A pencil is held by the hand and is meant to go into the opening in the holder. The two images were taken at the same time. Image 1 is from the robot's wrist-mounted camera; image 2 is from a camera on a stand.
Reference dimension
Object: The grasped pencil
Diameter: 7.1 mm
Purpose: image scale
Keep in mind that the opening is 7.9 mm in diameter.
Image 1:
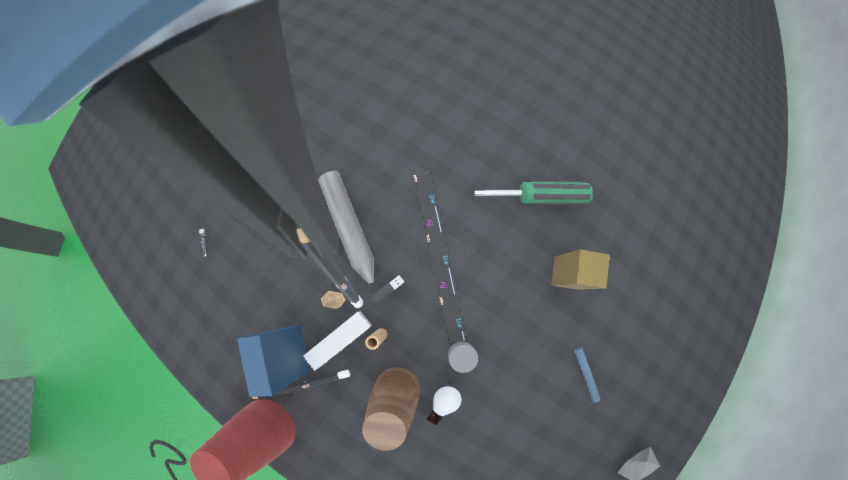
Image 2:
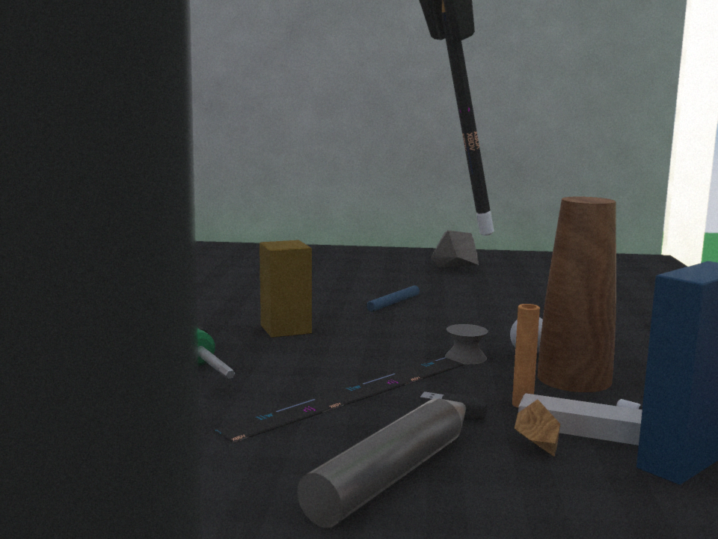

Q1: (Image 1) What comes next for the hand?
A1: Tilt the pencil's back end 16° down in the image, pivoting on its leading end. Shift the pencil 3 mm right and 34 mm down in the image. Then slide it straight in.
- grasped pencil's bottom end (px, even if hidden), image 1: [358, 303]
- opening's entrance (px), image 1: [372, 342]
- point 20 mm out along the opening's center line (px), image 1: [368, 346]
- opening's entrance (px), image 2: [529, 306]
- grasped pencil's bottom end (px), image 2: [487, 233]
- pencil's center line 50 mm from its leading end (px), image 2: [470, 136]
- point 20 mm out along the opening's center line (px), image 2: [531, 270]
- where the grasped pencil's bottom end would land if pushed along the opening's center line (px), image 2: [482, 315]
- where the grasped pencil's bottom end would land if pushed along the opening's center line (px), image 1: [368, 301]
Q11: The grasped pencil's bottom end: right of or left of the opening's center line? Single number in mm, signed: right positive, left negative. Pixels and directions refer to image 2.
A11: -23
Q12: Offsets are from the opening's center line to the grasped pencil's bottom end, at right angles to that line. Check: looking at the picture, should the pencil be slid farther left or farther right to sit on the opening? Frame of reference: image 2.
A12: Farther right
